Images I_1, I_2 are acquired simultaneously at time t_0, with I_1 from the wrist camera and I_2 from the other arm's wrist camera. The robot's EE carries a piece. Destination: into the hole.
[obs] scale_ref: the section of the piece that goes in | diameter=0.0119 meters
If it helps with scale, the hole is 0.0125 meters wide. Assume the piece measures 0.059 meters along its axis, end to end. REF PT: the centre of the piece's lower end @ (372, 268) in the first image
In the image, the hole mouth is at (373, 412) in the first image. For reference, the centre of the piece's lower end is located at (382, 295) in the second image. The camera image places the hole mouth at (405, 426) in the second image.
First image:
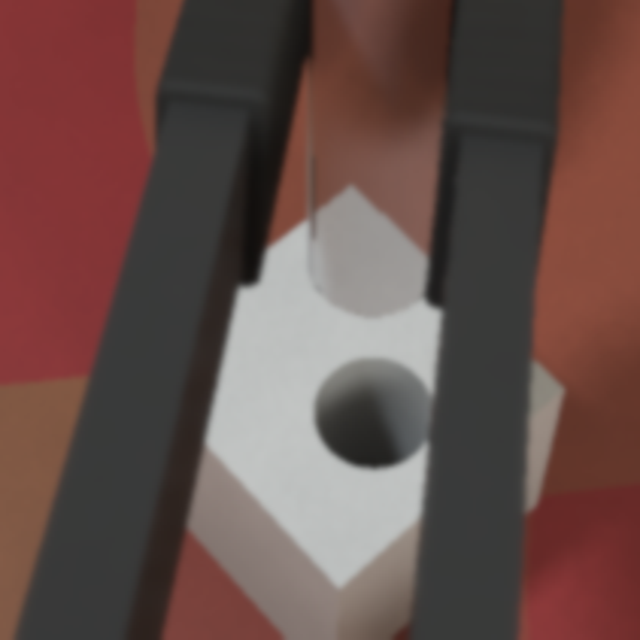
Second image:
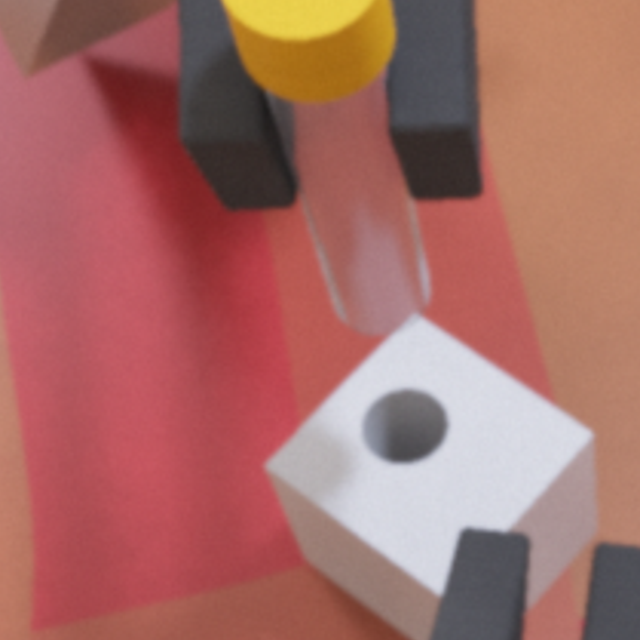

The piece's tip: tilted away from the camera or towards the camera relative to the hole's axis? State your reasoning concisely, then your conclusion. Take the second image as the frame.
If it were straight, the piece would be seen about 36° from end-on
It's seen about 29° from end-on
Its top leans 36 - 29 = 7° towards the camera, so its tip points away from the camera
Answer: Away
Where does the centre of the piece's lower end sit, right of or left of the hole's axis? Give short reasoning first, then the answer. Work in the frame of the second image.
Tip at (382, 295), hole at (405, 426)
Gap along the axis ≈ 30.4 mm
Pushed straight in, it lands at (413, 423)
Its miss has a component of 8.8 px right
Scale that way ≈ 7.16 px/mm
Offset = 8.8 / 7.16 = 1.2 mm
Answer: Right
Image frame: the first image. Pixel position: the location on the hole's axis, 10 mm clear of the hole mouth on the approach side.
(377, 368)
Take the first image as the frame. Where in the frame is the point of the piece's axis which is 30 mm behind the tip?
(380, 48)
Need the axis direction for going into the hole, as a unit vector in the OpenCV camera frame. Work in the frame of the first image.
[-0.06, 0.63, 0.78]
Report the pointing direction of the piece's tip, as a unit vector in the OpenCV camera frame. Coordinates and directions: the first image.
[-0.04, 0.72, 0.69]
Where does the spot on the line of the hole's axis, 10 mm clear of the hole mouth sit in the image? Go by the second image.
(395, 387)
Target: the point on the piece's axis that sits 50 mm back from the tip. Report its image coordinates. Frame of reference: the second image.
(316, 32)
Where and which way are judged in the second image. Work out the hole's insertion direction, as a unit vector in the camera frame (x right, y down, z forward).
[0.03, 0.43, 0.90]
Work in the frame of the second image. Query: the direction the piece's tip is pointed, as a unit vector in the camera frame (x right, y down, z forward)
[-0.01, 0.31, 0.95]
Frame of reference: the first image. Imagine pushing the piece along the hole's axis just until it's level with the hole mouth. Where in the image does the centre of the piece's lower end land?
(361, 413)
